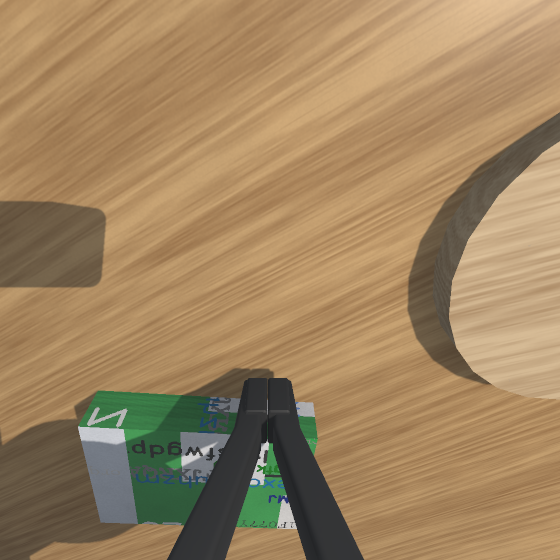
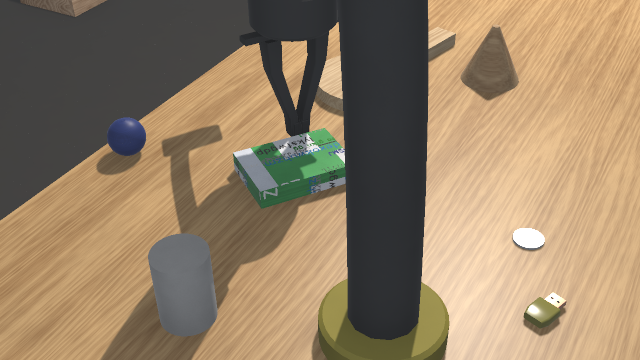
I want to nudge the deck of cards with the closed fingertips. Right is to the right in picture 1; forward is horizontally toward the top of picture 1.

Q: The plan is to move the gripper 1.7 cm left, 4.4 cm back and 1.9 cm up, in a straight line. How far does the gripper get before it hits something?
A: About 0.7 cm

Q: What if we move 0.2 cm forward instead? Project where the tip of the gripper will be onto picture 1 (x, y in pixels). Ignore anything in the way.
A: [267, 389]
